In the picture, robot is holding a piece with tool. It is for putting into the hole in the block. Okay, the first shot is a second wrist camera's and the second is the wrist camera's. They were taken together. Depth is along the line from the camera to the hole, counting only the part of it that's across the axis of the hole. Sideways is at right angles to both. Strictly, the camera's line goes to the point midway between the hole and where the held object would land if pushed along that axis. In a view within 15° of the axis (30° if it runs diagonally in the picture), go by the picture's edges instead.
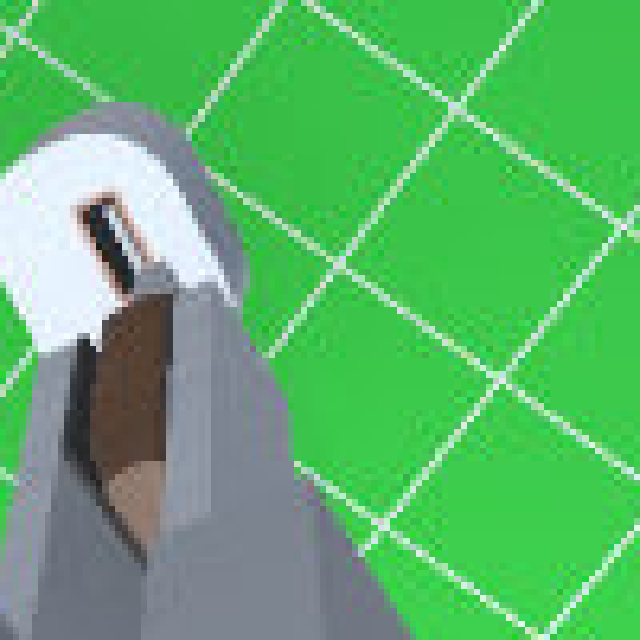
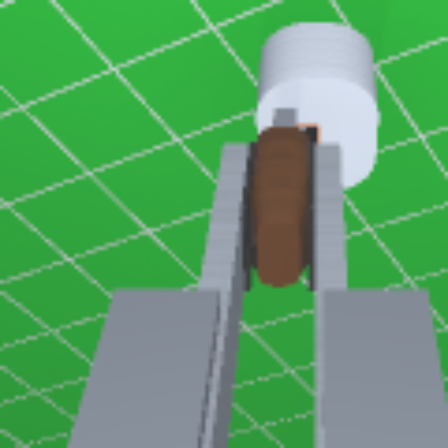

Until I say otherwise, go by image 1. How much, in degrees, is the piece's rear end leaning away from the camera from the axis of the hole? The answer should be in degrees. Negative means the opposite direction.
9
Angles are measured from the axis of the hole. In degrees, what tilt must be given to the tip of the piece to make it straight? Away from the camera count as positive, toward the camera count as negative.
+9°
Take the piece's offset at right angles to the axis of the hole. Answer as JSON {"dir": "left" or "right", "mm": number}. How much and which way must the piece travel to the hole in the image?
{"dir": "left", "mm": 9.2}
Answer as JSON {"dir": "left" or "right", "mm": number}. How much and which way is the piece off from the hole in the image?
{"dir": "right", "mm": 9.2}
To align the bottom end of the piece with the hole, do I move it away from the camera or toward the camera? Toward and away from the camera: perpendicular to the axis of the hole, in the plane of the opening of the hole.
Toward
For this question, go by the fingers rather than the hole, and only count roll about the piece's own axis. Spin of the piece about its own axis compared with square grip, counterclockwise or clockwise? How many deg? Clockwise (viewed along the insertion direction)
0 degrees
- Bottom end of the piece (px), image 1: [173, 302]
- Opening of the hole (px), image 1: [117, 246]
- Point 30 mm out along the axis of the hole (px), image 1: [65, 337]
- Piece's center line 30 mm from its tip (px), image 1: [164, 465]
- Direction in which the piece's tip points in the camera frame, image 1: [0.00, -0.36, 0.93]
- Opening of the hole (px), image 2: [305, 146]
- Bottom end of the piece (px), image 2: [285, 131]
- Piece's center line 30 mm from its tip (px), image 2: [280, 225]
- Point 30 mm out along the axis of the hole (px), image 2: [303, 266]
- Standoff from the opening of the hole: 3.7 mm
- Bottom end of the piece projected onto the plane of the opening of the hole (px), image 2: [285, 118]
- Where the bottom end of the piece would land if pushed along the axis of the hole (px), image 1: [177, 292]
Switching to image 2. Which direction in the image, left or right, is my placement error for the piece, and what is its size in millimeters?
Left, 4.3 mm
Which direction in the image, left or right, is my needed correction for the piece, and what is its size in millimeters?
Right, 4.3 mm
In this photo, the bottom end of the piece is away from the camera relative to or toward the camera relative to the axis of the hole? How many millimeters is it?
Toward, 8.3 mm
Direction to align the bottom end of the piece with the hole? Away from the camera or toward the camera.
Away
